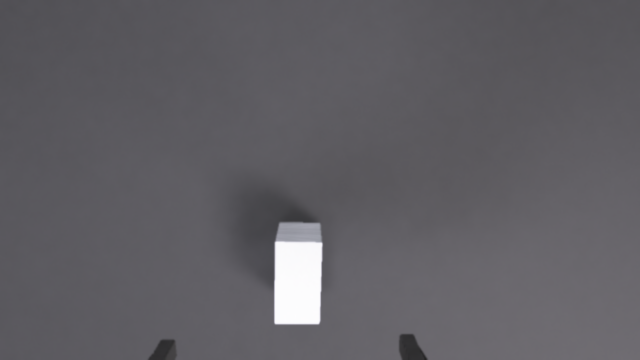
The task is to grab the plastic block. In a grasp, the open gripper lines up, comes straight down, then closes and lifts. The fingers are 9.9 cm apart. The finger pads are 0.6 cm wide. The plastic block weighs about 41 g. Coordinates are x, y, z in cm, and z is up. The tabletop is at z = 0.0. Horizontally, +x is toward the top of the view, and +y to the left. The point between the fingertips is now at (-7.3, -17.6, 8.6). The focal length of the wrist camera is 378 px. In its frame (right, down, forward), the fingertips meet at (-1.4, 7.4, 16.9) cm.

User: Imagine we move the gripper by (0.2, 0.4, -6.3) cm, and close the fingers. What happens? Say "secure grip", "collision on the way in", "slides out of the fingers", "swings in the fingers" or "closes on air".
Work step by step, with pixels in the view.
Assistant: Open fingertips: (205, 275) and (368, 272)
Their height above the table: 2.3 cm
Way in: clear.
The fingers overlap it by 1.0 cm from their tips.
Width at the pads: 2.6 cm
Once gripped, the pads press on it head-on.
Weight: about 41 g
Center of mass: (298, 270), 0.2 cm horizontally from the middle of where it's gripped
The pads can hold that.
Answer: secure grip

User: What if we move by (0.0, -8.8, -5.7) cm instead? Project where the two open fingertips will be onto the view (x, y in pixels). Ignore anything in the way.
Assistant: (358, 280) and (522, 277)

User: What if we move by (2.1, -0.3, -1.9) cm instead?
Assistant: (192, 283) and (397, 279)

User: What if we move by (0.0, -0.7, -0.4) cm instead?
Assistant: (194, 341) and (410, 336)

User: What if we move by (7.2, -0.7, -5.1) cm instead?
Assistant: (209, 166) and (395, 164)

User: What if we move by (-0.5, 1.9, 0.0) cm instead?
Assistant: (133, 358) and (355, 352)
